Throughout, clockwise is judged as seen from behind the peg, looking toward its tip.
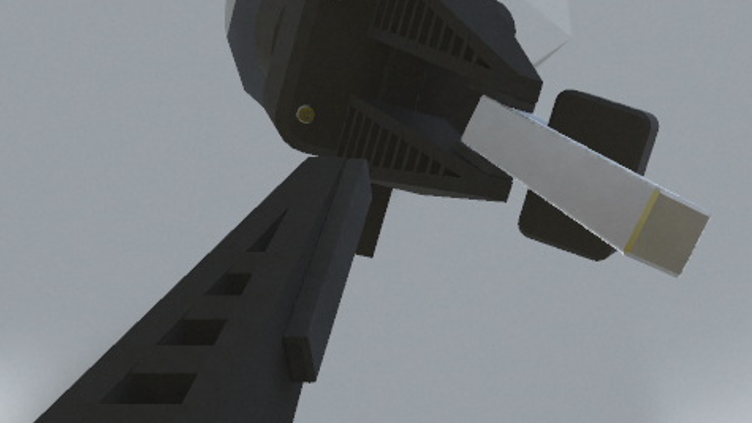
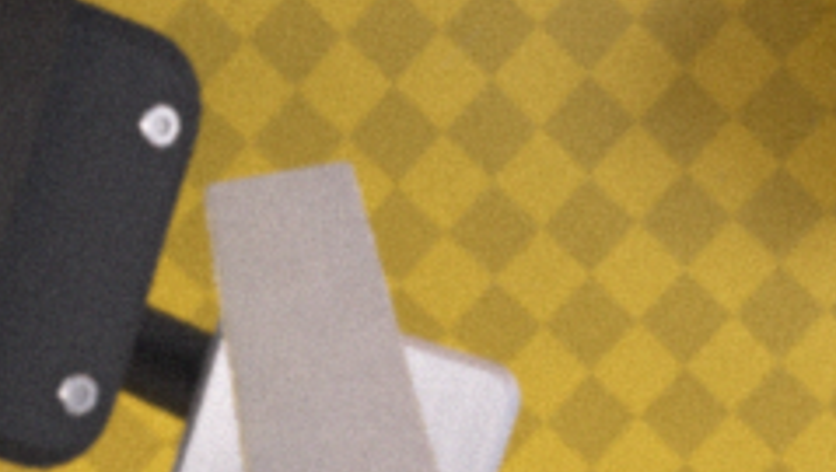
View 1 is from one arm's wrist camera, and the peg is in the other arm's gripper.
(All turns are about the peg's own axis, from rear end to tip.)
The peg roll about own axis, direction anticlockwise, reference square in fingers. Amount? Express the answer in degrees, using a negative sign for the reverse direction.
9
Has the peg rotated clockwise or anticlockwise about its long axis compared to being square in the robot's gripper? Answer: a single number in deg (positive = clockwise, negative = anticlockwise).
-9
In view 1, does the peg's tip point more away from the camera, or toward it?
toward
